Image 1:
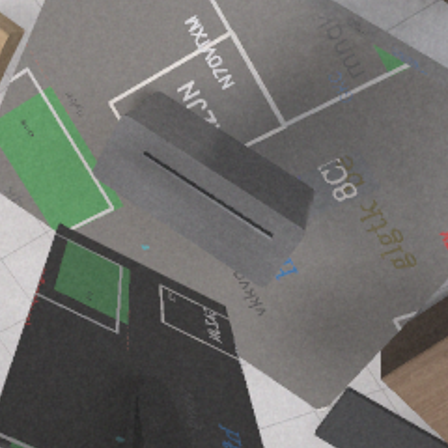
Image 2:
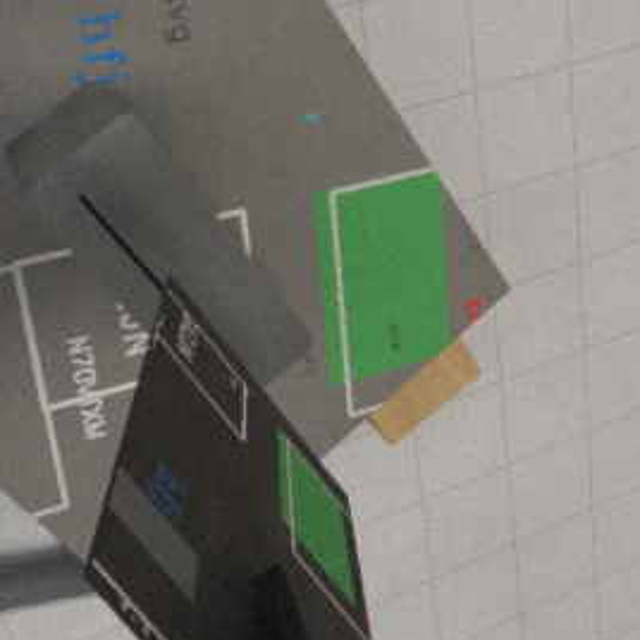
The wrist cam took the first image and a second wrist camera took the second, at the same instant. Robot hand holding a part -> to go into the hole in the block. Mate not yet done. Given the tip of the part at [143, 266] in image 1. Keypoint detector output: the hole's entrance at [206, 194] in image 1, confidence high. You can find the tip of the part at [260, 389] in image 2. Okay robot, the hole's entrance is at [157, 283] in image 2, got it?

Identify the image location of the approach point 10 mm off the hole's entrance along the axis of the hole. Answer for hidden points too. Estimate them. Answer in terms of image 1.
[199, 205]
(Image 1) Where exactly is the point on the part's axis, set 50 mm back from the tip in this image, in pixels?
[145, 370]
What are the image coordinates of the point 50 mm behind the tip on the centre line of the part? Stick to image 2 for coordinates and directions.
[261, 552]
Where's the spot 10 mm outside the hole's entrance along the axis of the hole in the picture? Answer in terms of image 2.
[169, 300]
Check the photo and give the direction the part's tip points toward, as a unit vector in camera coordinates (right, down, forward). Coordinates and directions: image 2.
[-0.03, -0.23, 0.97]
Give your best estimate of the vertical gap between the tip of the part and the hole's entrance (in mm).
52 mm
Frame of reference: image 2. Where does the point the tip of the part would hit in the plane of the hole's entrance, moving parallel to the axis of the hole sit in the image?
[180, 284]
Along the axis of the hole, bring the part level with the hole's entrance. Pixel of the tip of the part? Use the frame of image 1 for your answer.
[192, 196]
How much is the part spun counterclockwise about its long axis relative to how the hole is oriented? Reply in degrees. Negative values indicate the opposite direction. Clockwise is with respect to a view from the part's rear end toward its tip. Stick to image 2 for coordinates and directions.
0
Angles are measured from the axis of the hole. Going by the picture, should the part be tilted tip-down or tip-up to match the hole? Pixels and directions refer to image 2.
tip-up
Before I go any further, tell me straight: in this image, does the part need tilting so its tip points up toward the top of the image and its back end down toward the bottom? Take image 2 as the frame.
Yes
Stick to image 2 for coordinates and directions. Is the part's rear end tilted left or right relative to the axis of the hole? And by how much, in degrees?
Left, 20°
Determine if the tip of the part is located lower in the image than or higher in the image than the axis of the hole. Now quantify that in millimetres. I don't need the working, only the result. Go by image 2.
Lower, 1 mm
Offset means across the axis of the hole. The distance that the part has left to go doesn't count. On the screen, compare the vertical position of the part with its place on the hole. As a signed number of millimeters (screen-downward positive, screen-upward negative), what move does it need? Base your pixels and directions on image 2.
-1 mm
